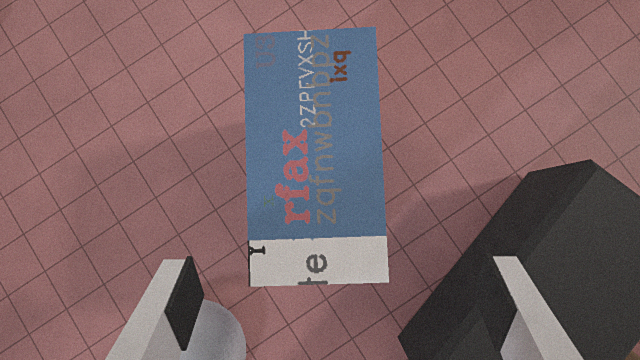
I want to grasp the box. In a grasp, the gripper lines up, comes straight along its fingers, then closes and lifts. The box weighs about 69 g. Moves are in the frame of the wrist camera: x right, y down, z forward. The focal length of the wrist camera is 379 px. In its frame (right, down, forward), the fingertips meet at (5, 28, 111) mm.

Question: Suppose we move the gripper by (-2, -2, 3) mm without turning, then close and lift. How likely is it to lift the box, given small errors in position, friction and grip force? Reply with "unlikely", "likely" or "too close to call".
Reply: likely

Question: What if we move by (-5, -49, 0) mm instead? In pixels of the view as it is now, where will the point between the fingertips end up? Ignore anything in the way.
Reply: (319, 108)

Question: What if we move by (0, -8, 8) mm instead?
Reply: (335, 242)
